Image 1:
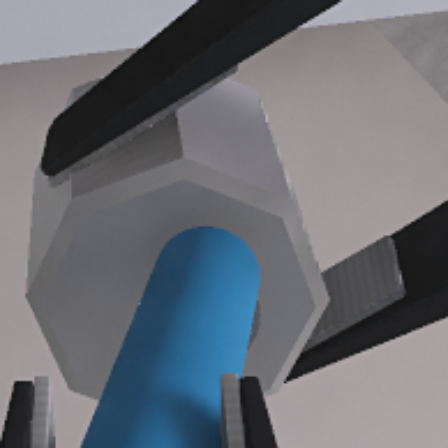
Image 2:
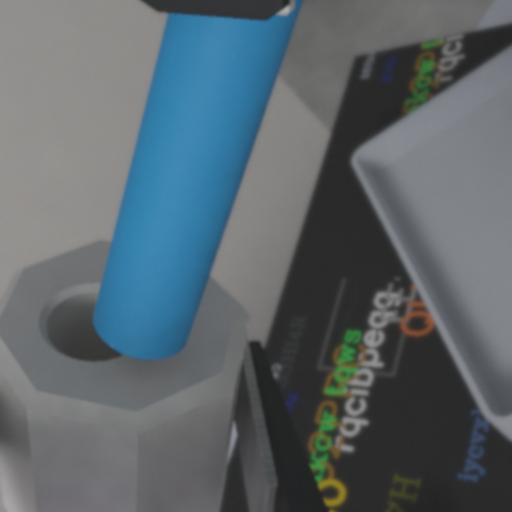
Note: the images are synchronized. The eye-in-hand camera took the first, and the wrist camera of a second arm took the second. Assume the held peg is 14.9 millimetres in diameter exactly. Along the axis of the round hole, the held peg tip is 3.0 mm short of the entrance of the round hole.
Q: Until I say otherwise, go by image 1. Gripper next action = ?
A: Swing the held peg's rear end 9 degrees right and 8 degrees to the far side, pivoting on its tip. Move the held peg 2.6 mm left and 8.8 mm to the far side. Then push it straight in.

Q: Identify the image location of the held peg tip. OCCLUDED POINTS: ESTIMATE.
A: (208, 271)

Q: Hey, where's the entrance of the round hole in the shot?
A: (198, 318)

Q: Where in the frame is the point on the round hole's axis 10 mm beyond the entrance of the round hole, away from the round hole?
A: (203, 352)

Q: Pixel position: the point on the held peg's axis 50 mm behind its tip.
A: (162, 423)

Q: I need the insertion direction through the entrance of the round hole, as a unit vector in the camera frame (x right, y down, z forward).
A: [0.01, -0.42, 0.91]

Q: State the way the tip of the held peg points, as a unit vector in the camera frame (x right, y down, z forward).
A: [0.19, -0.31, 0.93]

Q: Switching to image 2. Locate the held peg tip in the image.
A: (137, 335)

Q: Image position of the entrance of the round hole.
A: (94, 320)

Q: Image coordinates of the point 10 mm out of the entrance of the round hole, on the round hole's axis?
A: (93, 274)

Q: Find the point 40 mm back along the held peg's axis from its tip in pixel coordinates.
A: (206, 101)

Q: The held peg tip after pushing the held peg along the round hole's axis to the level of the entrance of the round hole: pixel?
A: (137, 348)

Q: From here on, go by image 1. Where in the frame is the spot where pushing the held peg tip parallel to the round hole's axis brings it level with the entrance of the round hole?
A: (206, 262)
